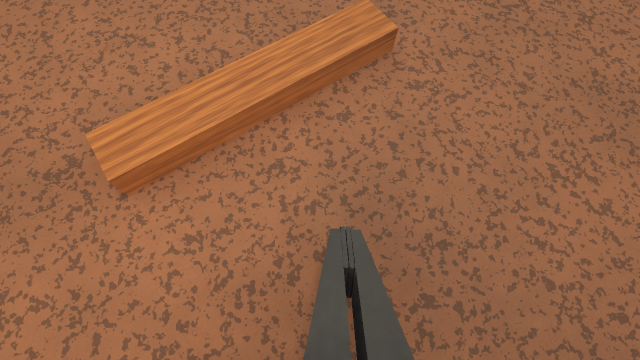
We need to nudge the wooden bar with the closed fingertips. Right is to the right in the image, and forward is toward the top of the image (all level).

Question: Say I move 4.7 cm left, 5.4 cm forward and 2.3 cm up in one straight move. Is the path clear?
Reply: Yes.

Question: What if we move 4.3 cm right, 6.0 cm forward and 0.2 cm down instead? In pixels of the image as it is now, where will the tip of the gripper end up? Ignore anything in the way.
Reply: [437, 105]

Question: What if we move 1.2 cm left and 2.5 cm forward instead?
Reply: [309, 174]
